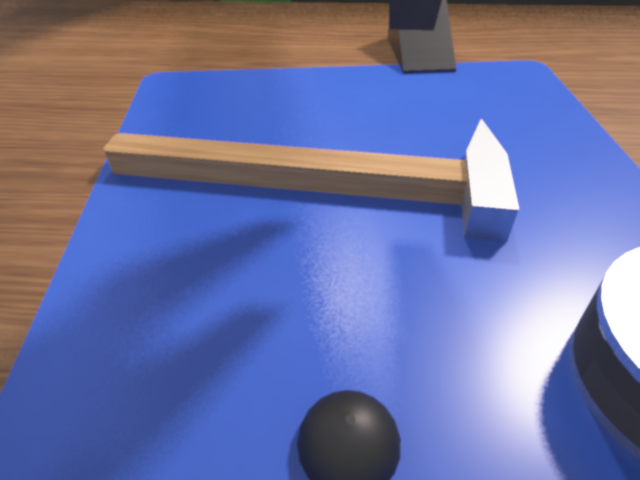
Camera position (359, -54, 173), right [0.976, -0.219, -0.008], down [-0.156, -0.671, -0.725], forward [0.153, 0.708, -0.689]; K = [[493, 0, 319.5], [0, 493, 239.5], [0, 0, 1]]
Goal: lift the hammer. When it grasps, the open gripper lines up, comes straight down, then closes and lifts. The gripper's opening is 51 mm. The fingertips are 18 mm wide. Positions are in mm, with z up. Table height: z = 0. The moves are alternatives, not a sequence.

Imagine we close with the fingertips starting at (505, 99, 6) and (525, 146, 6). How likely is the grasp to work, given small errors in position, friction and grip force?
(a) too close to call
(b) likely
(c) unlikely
c

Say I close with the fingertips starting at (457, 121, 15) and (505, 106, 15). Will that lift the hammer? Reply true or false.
true

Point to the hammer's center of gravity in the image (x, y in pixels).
(454, 180)

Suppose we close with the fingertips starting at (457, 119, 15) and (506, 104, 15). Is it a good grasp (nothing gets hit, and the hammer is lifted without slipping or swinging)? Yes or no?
Yes

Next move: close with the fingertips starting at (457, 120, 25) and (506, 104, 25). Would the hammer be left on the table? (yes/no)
yes

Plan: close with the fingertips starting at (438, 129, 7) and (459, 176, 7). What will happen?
It's held firmly, and lifts cleanly.

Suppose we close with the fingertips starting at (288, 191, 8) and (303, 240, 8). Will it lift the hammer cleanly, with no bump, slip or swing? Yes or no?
No

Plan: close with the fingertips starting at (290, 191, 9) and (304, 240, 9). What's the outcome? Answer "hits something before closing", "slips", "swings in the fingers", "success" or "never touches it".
swings in the fingers

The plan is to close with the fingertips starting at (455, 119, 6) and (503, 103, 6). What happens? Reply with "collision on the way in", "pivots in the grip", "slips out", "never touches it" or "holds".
holds

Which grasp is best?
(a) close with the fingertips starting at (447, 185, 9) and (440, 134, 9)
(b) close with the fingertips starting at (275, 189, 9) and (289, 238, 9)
(a)

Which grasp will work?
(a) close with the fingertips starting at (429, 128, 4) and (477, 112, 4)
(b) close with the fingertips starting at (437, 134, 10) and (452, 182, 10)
(b)
